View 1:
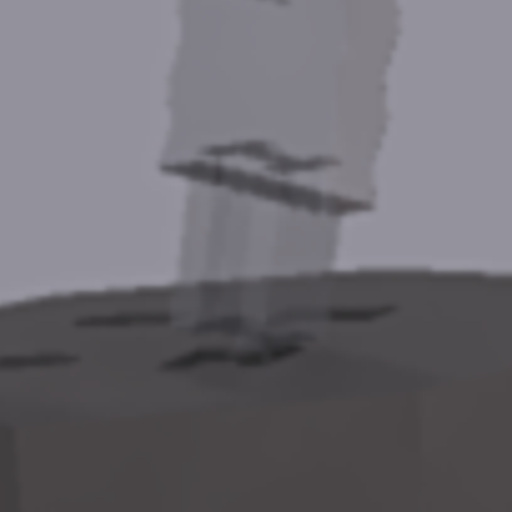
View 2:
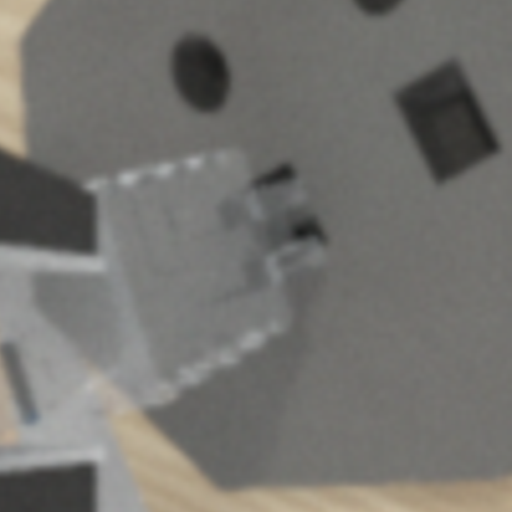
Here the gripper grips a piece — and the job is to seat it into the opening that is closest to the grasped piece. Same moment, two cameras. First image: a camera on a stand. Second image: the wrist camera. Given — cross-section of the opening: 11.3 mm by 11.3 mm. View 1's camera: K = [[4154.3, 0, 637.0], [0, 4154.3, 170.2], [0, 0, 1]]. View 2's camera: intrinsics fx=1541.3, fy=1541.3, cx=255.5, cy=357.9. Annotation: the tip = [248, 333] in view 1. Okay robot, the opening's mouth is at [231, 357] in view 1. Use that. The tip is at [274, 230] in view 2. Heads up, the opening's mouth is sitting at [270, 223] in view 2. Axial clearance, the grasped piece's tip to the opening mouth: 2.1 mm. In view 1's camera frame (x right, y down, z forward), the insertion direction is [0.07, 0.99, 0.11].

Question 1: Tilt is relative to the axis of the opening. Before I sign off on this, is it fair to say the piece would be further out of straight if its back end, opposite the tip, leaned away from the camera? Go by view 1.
No
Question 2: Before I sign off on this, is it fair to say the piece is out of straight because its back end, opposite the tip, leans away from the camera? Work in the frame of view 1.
No
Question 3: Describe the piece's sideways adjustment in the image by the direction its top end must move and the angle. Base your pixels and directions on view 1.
Left, 11.1°
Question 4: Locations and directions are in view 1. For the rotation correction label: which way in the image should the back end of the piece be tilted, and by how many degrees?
Left, 11.1°
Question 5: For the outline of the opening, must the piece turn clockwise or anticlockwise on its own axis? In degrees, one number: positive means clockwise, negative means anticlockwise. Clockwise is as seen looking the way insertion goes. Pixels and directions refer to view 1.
-13.3
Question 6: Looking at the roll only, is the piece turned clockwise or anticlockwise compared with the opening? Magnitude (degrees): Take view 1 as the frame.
clockwise, 13.3 degrees
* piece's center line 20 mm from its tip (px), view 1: [273, 127]
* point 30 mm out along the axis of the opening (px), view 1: [206, 41]
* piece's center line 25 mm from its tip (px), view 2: [201, 260]
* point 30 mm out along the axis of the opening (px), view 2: [157, 200]
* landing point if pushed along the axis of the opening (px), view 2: [281, 231]
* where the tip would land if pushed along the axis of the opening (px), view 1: [250, 355]
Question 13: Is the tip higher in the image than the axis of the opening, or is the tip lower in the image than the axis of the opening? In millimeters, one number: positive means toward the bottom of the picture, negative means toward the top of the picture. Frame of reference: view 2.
+0.7
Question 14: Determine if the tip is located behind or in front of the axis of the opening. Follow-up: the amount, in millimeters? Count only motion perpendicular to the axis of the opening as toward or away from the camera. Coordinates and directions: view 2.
in front, 1.7 mm
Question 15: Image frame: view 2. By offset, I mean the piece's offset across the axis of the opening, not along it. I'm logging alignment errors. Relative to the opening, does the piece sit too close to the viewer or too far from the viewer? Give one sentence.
It sits too close to the viewer.
